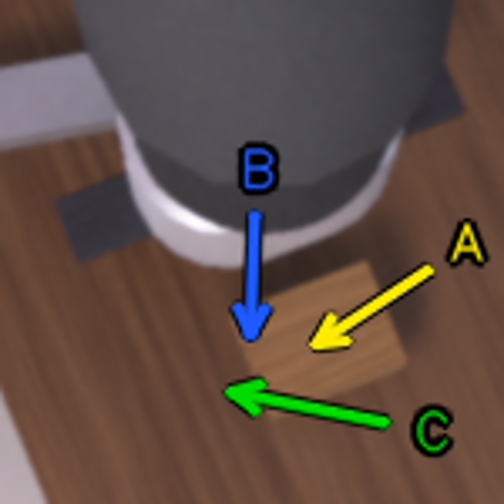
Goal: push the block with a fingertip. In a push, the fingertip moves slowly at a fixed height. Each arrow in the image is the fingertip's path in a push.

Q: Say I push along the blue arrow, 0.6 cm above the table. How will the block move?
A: It slides, and turns counterclockwise by about 35° (seen from above).
